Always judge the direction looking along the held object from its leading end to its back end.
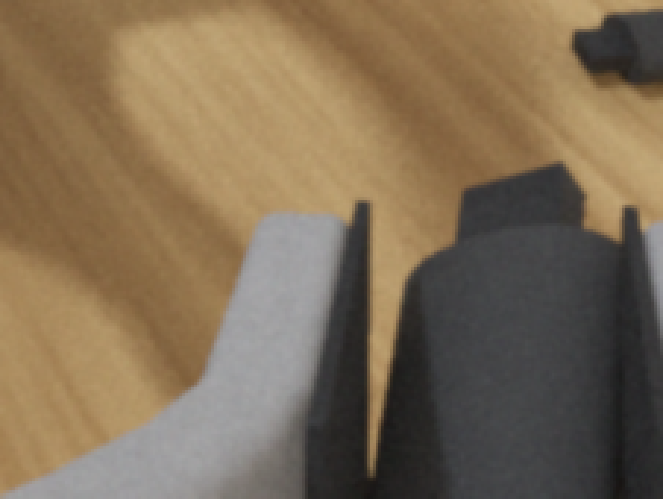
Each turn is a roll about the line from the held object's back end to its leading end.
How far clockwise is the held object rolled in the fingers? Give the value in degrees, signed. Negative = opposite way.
29
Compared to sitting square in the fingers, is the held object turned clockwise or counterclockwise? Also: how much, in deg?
Clockwise, 29°
